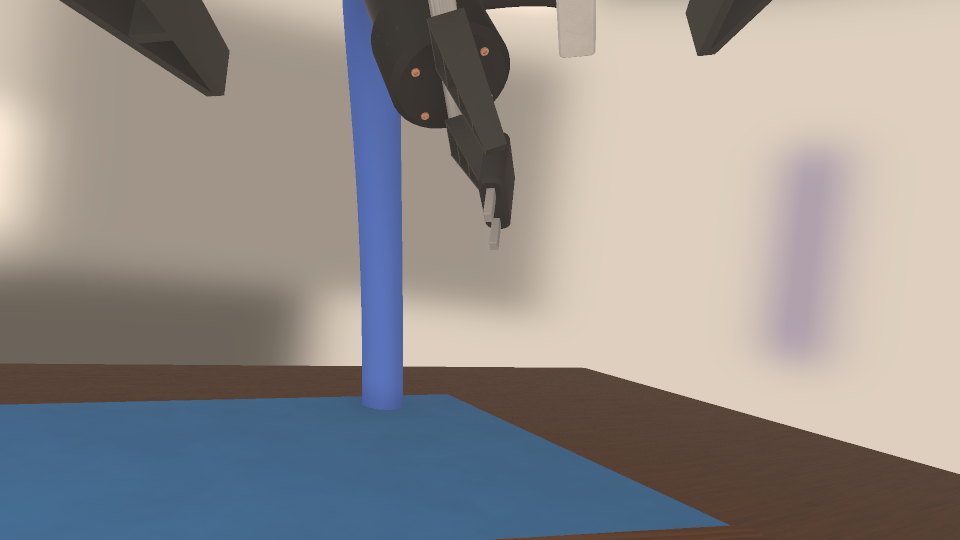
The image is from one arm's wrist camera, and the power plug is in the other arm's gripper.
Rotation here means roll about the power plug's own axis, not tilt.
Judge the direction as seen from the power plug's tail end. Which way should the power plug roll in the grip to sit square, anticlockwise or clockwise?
Anticlockwise
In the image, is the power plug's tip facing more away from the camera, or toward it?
Toward
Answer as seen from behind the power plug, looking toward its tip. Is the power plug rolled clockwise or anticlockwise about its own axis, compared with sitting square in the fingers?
Clockwise
